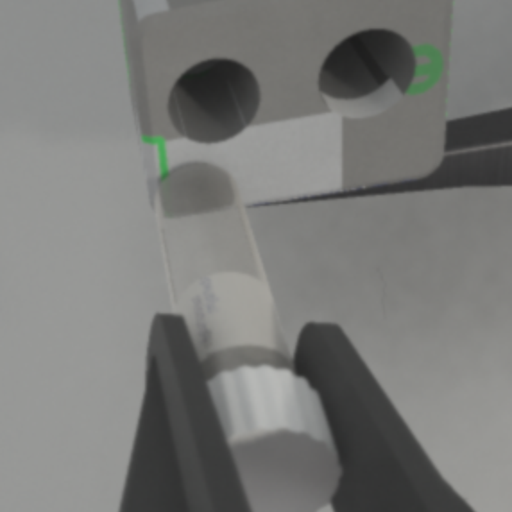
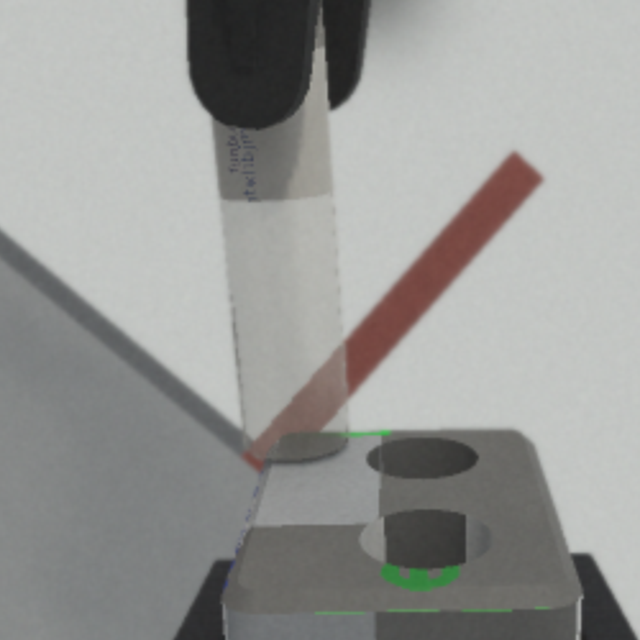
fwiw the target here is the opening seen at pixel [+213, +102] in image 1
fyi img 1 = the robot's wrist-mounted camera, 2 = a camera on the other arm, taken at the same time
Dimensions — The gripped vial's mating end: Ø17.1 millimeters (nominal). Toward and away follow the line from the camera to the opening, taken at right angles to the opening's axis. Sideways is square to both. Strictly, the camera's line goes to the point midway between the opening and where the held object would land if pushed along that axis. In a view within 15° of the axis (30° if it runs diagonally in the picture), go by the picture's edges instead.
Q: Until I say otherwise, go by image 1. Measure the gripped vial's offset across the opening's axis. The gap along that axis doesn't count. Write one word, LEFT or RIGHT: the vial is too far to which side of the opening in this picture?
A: LEFT
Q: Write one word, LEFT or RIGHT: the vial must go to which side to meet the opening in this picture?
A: RIGHT
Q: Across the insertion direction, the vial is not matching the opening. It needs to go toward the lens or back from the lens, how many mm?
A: Toward the lens, 19.0 mm.
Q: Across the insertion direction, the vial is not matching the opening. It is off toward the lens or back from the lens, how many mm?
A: Back from the lens, 19.0 mm.
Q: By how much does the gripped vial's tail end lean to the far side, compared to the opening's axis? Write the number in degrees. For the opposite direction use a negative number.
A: 1
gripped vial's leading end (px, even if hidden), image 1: (195, 197)
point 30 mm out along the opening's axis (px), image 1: (237, 172)
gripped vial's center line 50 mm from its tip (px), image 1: (231, 345)
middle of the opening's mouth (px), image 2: (422, 457)
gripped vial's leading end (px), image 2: (297, 445)
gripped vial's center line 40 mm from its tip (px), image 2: (277, 197)
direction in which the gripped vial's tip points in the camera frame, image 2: [0.04, 0.95, 0.32]
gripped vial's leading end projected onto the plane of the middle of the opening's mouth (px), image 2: (297, 447)
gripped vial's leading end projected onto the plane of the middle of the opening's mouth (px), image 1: (195, 196)
